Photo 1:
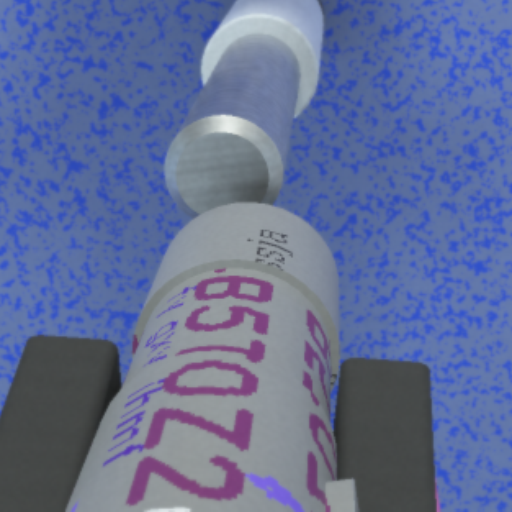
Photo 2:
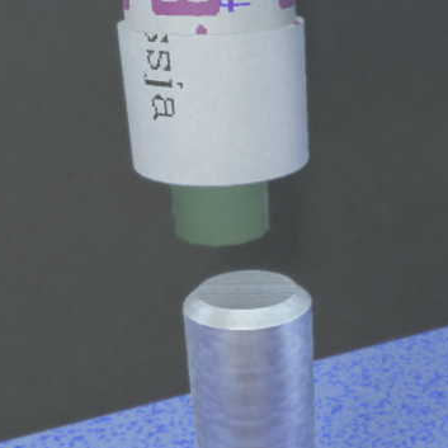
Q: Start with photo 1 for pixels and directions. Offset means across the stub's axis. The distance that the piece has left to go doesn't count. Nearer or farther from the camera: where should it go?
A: nearer

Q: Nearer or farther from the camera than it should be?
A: farther

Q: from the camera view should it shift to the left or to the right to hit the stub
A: to the left
